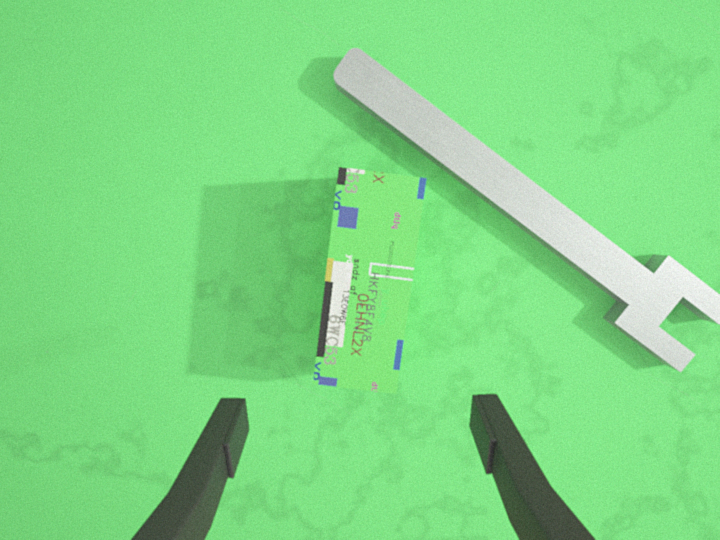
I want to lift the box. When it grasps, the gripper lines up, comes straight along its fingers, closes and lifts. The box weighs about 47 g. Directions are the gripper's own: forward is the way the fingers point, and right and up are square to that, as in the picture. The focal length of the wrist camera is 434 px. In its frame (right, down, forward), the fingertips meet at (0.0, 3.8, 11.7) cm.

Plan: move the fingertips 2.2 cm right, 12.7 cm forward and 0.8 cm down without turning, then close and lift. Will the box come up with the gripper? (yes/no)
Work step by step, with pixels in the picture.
Open fingertips: (342, 270) and (451, 269)
Their height above the table: 0.9 cm
Way in: a finger hits the box at (337, 309).
Answer: no
